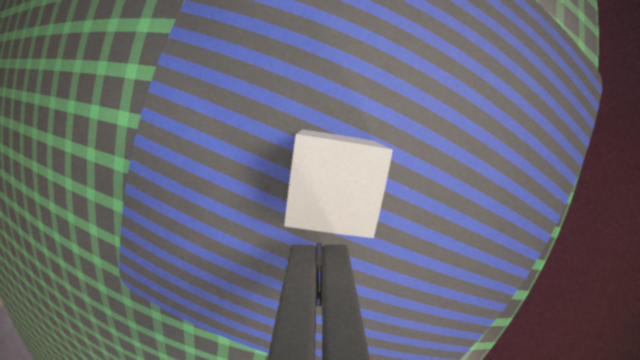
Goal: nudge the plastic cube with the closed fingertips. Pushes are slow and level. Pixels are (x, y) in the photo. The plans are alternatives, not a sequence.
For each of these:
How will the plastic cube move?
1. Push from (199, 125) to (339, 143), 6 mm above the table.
It slides, and turns clockwise by about 40° (seen from above).
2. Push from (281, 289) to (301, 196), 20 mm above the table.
It slides, and turns clockwise by about 15° (seen from above).
